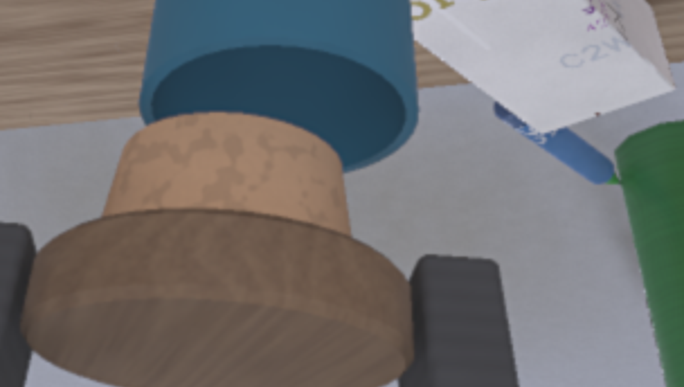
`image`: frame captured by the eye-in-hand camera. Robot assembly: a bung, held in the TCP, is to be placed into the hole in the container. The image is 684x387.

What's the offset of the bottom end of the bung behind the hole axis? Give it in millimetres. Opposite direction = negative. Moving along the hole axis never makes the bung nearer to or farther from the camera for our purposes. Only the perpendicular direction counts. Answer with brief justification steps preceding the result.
Leading end at (231, 169), hole at (277, 117)
Gap along the axis ≈ 4.6 mm
Pushed straight in, it lands at (234, 138)
Its miss has a component of 23.3 px away from the viewer
Scale that way ≈ 3.7 px/mm
Offset = 23.3 / 3.7 = 6.3 mm
Answer: 6.3
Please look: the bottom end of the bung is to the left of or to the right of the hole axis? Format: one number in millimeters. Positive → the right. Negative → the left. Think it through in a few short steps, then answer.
Leading end at (231, 169), hole at (277, 117)
Gap along the axis ≈ 4.6 mm
Pushed straight in, it lands at (234, 138)
Its miss has a component of 42.1 px to the left
Scale that way ≈ 7.53 px/mm
Offset = 42.1 / 7.53 = 5.6 mm
Answer: -5.6
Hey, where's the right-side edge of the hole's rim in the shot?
(404, 125)
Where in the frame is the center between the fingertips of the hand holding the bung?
(223, 271)
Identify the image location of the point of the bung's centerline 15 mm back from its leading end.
(222, 281)
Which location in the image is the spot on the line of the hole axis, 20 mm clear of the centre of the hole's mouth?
(271, 269)
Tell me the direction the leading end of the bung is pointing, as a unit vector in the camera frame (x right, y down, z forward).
[0.06, -0.80, 0.60]
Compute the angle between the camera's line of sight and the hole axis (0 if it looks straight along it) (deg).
60
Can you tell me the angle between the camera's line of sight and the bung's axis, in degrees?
64
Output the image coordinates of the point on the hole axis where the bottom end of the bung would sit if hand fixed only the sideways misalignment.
(276, 149)
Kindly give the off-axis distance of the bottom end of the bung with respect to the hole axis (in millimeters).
8.4
